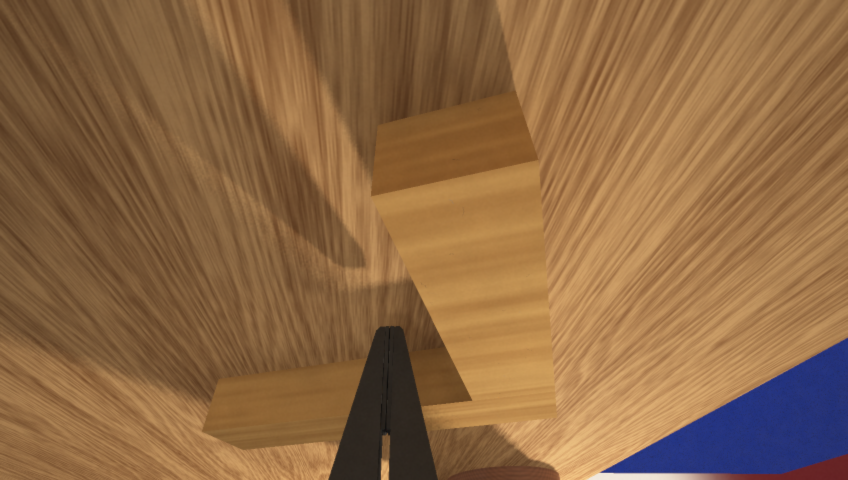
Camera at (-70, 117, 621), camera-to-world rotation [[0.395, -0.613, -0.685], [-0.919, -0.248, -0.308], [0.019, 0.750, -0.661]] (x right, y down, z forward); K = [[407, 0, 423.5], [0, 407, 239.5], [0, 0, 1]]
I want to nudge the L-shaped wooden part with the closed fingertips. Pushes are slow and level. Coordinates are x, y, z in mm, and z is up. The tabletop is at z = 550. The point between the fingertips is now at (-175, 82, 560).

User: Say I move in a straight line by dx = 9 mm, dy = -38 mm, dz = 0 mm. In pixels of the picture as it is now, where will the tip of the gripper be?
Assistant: (513, 337)

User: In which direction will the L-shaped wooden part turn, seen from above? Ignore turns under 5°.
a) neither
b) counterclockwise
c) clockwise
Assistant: c

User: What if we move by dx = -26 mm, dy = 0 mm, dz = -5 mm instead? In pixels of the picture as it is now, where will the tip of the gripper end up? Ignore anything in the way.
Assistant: (366, 349)

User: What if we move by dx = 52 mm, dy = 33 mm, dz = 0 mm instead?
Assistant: (319, 173)
